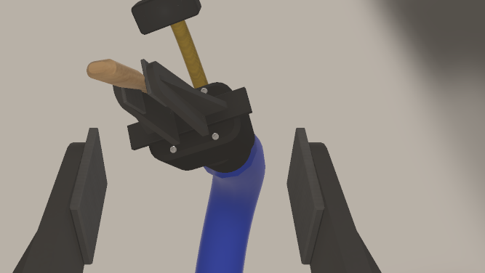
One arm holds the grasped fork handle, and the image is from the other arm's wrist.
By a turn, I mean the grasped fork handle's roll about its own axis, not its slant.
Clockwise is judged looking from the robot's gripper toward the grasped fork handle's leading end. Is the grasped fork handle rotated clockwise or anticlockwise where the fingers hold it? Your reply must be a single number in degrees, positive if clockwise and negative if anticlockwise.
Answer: -11

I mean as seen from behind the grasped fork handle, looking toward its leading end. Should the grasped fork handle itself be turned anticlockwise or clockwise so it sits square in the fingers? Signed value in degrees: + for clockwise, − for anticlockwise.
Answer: +11

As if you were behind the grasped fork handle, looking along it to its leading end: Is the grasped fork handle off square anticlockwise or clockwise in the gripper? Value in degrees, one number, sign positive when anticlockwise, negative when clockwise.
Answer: +11

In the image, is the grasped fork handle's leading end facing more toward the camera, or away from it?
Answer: toward

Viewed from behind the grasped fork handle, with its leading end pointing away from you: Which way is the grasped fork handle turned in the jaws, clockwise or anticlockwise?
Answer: anticlockwise
